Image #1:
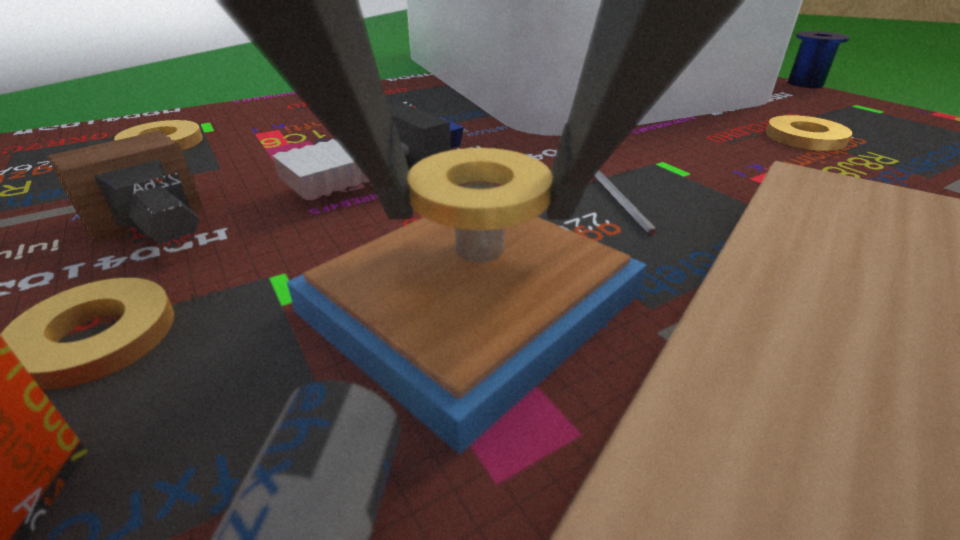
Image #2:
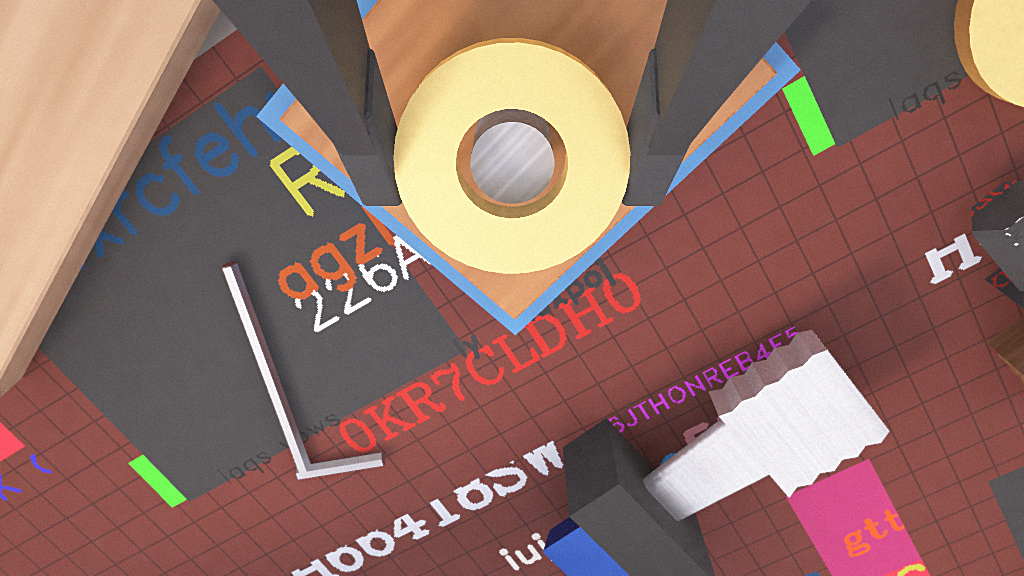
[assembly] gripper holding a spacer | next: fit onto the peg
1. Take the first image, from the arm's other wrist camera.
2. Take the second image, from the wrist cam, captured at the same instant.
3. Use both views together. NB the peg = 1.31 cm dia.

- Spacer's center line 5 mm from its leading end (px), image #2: (512, 164)
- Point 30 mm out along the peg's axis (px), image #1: (479, 68)
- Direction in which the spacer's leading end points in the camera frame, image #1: [0.00, 0.82, 0.57]
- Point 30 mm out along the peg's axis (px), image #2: (512, 230)
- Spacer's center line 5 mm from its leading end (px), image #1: (479, 176)
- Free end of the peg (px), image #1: (479, 193)
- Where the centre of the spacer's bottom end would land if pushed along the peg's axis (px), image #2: (512, 154)
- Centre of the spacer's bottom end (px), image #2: (512, 155)
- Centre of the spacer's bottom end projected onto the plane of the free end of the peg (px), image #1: (479, 196)
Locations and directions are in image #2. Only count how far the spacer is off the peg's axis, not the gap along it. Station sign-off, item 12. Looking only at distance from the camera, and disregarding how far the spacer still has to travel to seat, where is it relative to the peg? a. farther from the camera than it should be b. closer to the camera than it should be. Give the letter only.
b
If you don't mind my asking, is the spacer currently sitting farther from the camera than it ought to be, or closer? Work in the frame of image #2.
closer
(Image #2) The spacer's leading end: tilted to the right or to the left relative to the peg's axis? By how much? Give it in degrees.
0°
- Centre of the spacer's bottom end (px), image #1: (479, 195)
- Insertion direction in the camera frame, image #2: [0.00, -0.41, 0.91]
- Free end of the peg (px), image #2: (512, 163)
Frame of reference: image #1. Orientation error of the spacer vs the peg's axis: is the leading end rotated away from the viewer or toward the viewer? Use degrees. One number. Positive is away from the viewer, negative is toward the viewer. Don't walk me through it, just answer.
0
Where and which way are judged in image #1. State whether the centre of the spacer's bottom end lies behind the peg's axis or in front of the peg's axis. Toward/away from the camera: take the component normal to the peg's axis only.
In front
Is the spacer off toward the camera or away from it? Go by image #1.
toward
